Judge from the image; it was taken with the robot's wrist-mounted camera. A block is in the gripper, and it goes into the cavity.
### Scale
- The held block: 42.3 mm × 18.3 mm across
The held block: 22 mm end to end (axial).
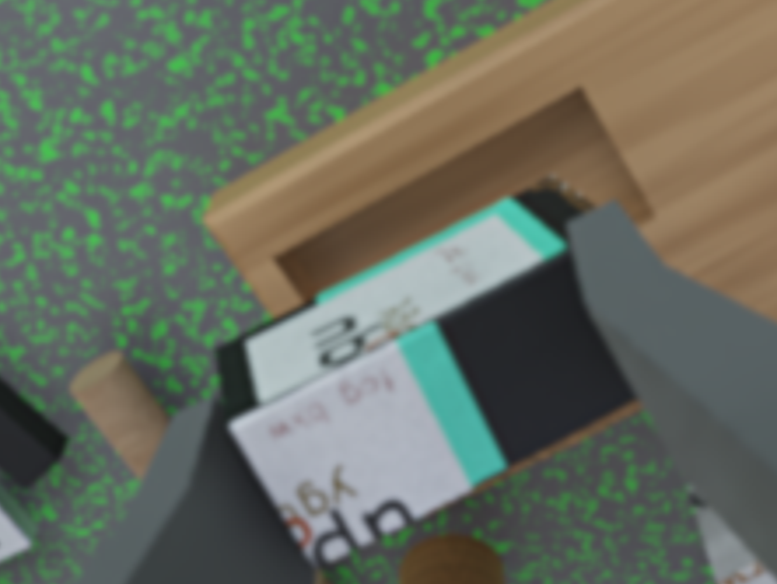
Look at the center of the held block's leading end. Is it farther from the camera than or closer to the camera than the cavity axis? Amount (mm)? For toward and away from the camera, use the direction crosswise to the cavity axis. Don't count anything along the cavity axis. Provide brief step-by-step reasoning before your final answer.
Leading end at (418, 329), cavity at (464, 239)
Gap along the axis ≈ 16.3 mm
Pushed straight in, it lands at (419, 267)
Its miss has a component of 27.4 px farther from the camera
Scale that way ≈ 7.26 px/mm
Offset = 27.4 / 7.26 = 3.8 mm
Answer: farther, 3.8 mm

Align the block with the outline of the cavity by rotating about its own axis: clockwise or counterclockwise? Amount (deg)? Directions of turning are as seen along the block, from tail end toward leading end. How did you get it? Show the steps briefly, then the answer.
Across its leading end, its midline runs from (255, 412) to (578, 244)
Matched to the cavity, that would run from (266, 429) to (568, 227)
So it's rolled about 7° clockwise
Answer: counterclockwise, 7°

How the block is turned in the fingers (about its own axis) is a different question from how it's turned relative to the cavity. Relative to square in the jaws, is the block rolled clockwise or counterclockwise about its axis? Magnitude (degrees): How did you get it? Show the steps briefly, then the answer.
Across its leading end, its midline runs from (255, 412) to (578, 244)
Square in the fingers, that would run from (262, 423) to (572, 232)
So it's rolled about 5° clockwise
Answer: clockwise, 5°

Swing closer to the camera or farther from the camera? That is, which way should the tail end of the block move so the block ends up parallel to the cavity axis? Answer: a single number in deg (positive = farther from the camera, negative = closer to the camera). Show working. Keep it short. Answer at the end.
Leading end at (418, 329)
20 mm back along its center line: (460, 396)
If it were straight, that would be at (416, 425)
The difference has a component of 24.1 px closer to the camera
At about 8.51 px/mm, that's 24.1 / 8.51 = 2.8 mm
Its tail end leans asin(2.8 / 20) = 8° that way, so its leading end points farther from the camera
Answer: 8

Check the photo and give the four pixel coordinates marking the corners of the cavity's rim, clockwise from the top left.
(271, 258), (581, 85), (657, 217), (357, 377)

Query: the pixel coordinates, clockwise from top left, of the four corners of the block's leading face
(218, 348), (549, 179), (605, 307), (290, 472)

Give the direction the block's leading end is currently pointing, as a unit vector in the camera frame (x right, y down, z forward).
[-0.22, -0.17, 0.96]

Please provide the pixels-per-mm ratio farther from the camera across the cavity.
7.3
